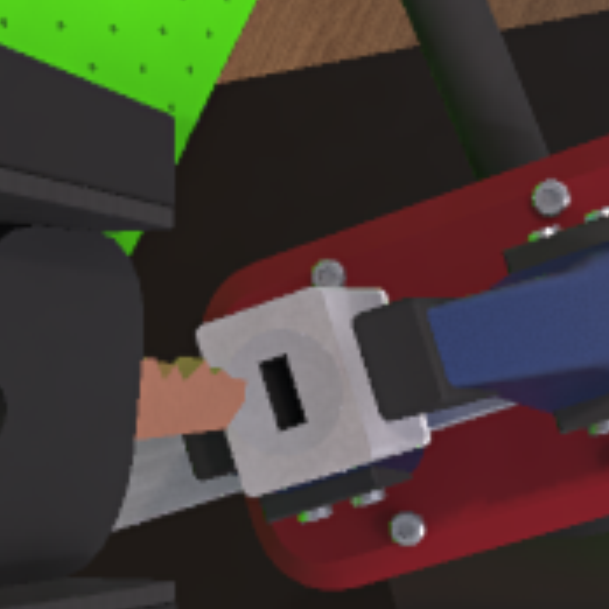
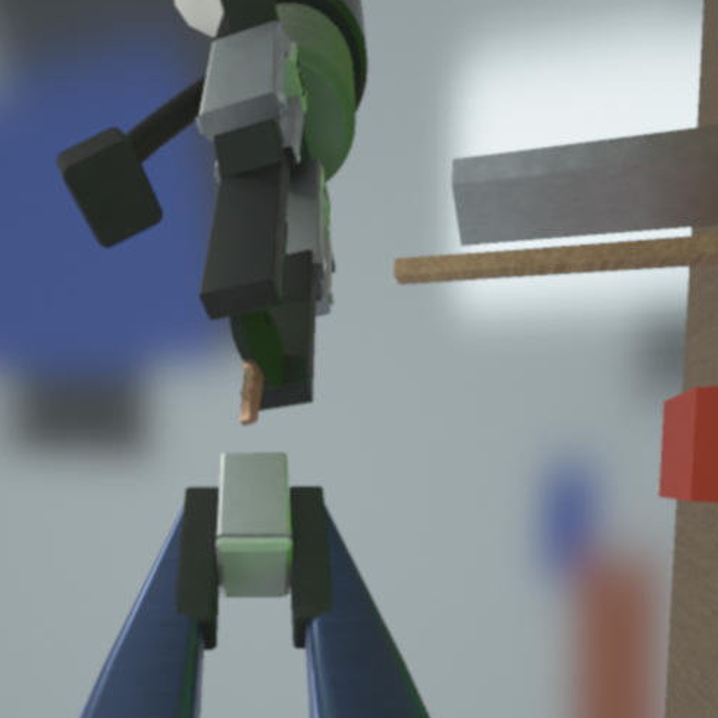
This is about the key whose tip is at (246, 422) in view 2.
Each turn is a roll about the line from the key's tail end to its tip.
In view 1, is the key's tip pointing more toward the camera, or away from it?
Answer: away
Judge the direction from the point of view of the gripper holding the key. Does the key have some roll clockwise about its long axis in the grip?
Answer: yes
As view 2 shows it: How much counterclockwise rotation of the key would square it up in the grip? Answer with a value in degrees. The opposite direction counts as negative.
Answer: -8
